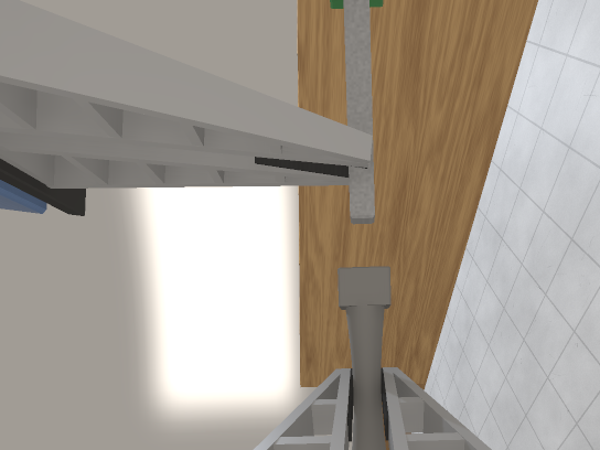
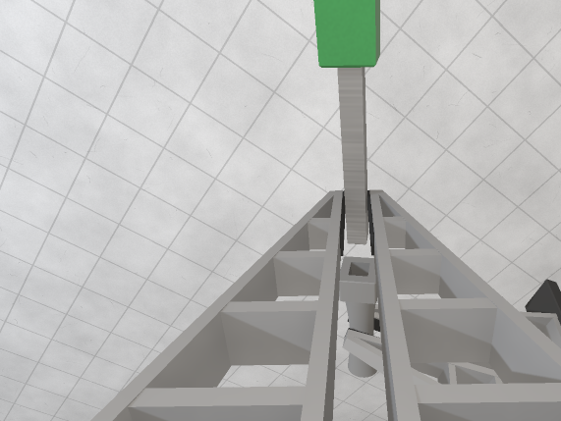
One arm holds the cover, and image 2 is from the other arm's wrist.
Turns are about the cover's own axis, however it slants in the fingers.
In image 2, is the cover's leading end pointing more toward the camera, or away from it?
toward
